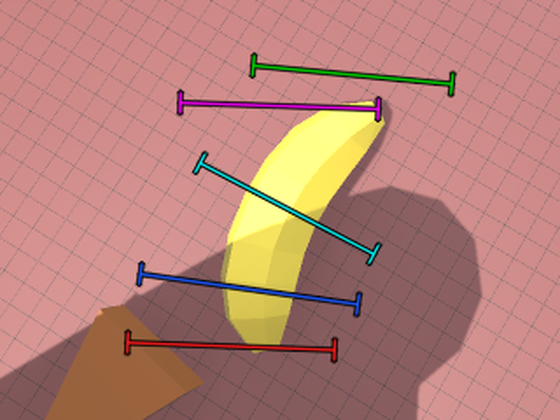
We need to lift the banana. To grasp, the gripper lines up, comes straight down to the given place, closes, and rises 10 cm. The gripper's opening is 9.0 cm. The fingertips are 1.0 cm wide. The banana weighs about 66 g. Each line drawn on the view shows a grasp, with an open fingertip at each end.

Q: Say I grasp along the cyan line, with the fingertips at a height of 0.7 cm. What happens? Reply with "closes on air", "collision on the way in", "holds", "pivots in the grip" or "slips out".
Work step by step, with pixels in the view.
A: Open fingertips: [200, 163] and [373, 254]
Way in: clear.
The fingers overlap it by 2.3 cm from their tips.
Width at the pads: 3.4 cm
Once gripped, the pads press on it head-on.
Weight: about 66 g
Center of mass: [288, 214], 0.4 cm horizontally from the middle of where it's gripped
The pads can hold that.
Answer: holds
